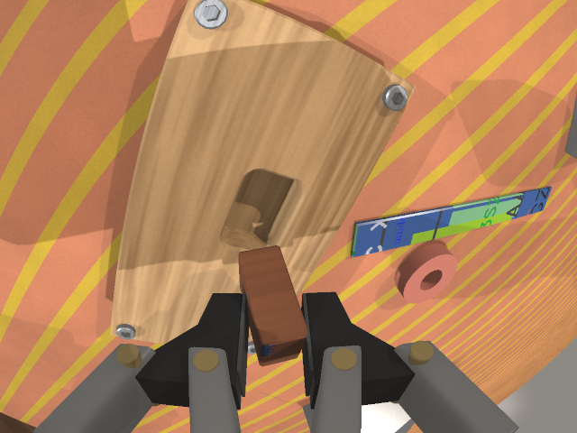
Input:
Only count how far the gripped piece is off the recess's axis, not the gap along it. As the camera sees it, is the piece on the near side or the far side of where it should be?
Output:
the far side
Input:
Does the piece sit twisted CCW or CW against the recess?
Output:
It sits twisted 24° CCW.
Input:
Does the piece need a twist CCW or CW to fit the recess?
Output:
It needs a 24° twist CW.
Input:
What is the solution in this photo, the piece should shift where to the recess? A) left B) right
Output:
B
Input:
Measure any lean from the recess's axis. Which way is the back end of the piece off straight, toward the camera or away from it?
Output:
Away from the camera, by 17°.
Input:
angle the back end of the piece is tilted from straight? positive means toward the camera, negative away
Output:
-17°
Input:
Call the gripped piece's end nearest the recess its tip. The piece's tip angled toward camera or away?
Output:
toward
